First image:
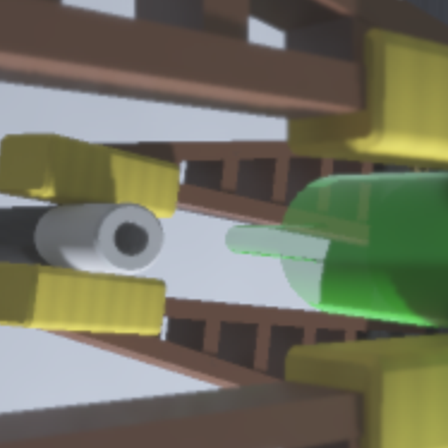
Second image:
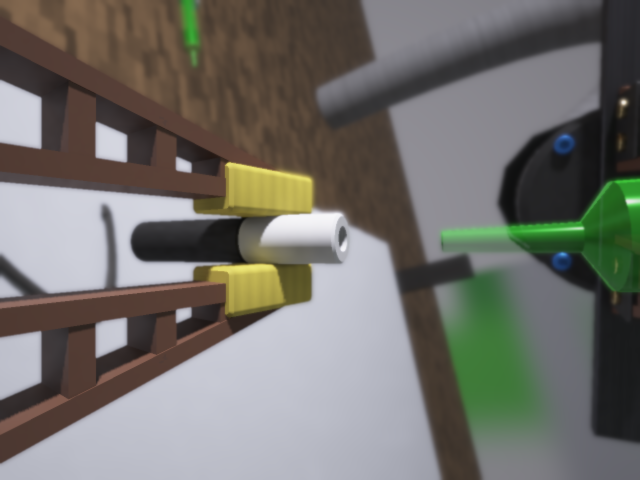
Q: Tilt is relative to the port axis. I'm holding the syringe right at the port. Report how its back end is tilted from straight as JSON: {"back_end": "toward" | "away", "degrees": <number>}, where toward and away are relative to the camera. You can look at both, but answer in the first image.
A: {"back_end": "toward", "degrees": 2}
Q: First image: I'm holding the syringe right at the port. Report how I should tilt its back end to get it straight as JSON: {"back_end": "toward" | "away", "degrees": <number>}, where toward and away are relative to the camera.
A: {"back_end": "away", "degrees": 2}
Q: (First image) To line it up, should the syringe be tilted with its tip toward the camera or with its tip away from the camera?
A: Tilt it 2° with its tip toward the camera.
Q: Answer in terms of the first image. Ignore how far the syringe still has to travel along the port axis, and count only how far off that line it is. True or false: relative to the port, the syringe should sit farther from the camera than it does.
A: False
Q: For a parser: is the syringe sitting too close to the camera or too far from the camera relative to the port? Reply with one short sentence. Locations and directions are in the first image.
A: It is too far from the camera.
